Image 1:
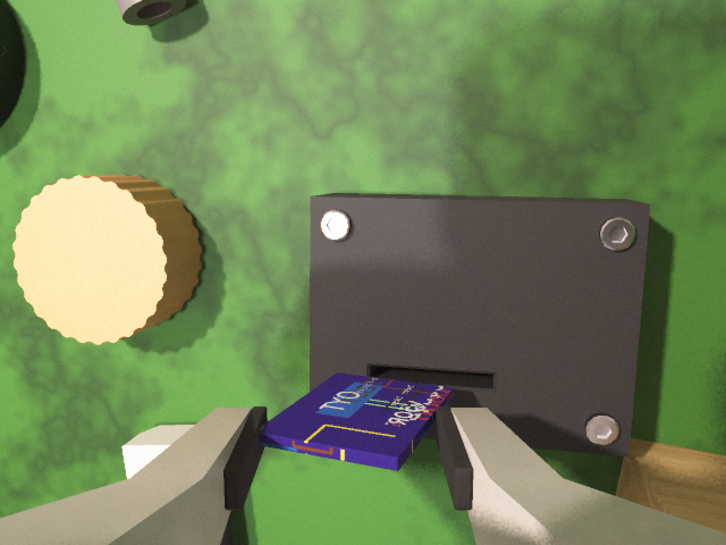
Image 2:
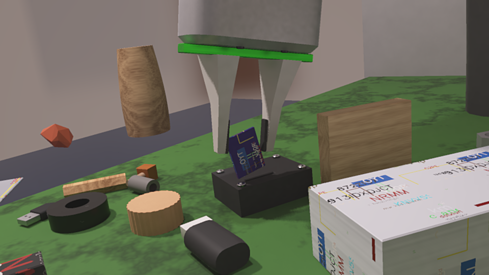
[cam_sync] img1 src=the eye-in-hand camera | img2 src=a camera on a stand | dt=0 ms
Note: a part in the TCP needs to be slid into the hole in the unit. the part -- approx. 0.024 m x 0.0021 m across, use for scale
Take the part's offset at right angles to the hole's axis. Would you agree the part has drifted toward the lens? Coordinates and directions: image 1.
No
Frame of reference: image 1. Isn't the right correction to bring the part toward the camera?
Yes
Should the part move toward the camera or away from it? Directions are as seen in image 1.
toward
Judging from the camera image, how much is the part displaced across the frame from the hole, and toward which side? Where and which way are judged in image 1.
6.4 mm toward the left
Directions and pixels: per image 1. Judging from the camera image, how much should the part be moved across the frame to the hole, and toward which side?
6.4 mm toward the right
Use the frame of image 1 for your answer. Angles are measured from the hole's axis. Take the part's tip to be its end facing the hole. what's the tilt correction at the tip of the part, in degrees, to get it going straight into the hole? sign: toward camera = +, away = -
-4°
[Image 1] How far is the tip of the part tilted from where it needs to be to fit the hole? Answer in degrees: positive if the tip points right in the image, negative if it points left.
+11°
